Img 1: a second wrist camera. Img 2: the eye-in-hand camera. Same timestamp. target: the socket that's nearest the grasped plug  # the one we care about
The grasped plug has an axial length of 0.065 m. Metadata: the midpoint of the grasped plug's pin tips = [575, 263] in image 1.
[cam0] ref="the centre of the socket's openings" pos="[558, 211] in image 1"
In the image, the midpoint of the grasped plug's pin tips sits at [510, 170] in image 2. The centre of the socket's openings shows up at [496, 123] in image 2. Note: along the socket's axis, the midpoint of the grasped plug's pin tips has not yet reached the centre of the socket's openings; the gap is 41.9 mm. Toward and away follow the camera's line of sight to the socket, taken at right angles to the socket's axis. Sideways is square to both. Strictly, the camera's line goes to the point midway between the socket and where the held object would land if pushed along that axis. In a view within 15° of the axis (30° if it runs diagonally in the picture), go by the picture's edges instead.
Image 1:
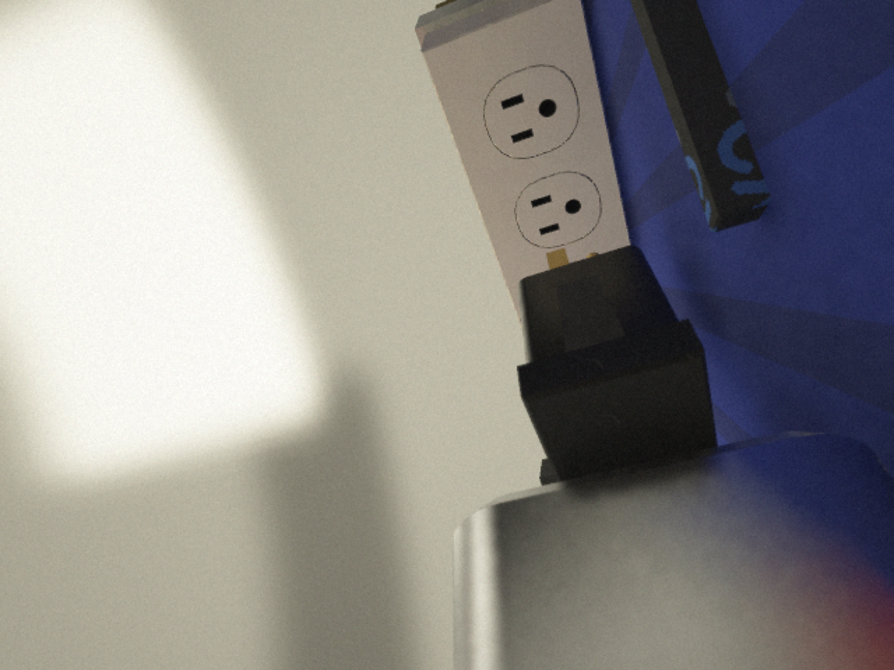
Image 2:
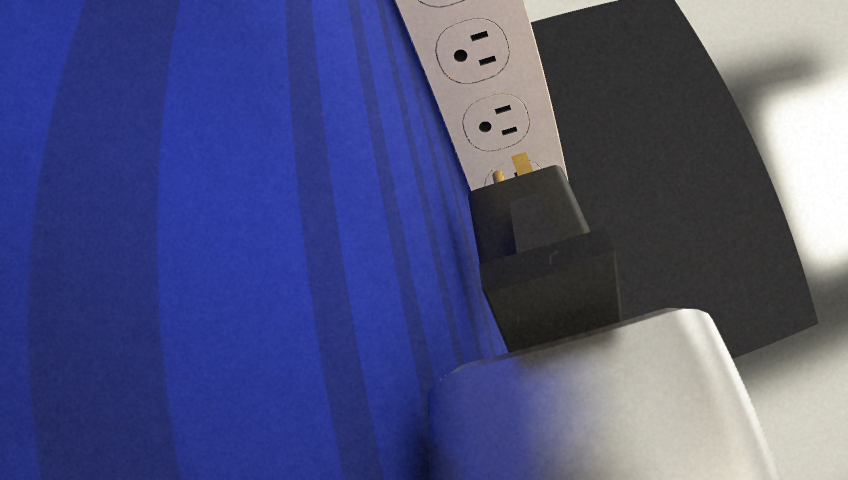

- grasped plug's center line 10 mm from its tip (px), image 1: [580, 277]
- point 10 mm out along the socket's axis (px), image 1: [561, 222]
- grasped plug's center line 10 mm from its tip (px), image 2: [515, 184]
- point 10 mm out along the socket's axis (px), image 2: [499, 132]
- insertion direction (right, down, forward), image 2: [-0.02, -0.66, 0.75]
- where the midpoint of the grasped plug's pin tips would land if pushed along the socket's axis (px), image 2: [496, 124]
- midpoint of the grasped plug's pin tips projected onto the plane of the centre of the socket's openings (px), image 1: [558, 209]
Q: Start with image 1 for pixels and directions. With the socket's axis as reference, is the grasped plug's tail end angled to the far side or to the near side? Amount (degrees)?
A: 3° to the near side
